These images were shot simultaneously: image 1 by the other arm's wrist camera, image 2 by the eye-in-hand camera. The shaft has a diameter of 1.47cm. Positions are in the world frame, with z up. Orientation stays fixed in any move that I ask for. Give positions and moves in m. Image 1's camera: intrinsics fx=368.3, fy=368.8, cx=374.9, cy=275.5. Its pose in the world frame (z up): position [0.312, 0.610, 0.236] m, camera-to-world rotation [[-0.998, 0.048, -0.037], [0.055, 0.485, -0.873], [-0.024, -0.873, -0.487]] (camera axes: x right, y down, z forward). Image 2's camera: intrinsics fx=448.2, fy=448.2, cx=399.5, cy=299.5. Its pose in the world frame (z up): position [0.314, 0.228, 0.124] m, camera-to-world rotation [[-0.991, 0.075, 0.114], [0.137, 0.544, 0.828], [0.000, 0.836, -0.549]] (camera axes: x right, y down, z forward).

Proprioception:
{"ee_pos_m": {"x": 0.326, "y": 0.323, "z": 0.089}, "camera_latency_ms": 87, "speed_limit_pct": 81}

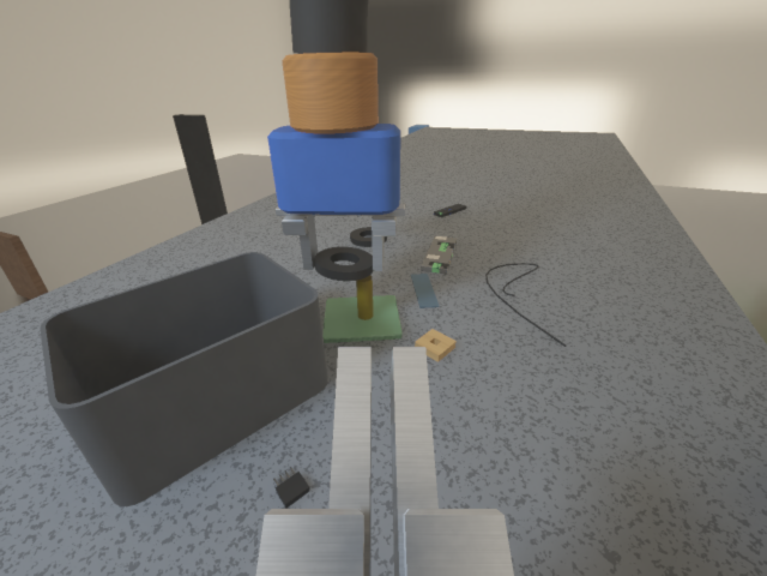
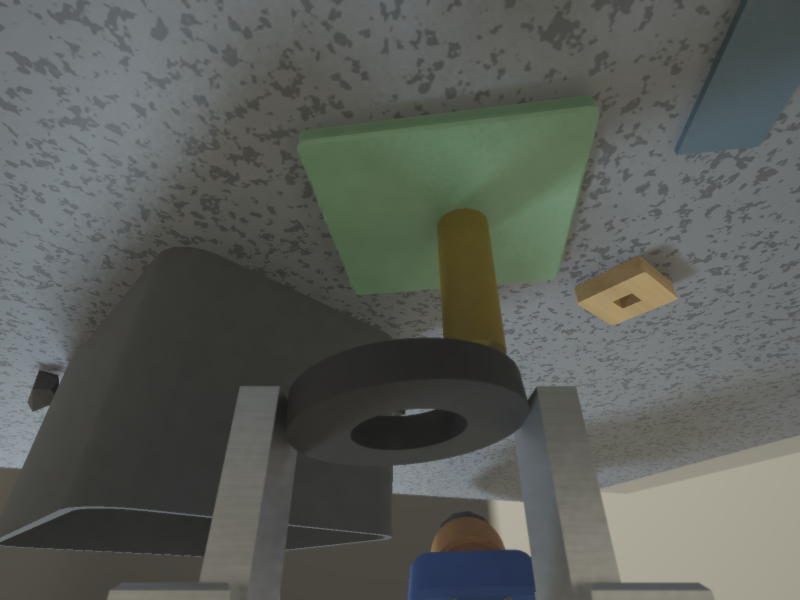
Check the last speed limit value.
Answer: 81%
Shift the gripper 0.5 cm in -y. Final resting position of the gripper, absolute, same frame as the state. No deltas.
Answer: {"x": 0.326, "y": 0.318, "z": 0.089}
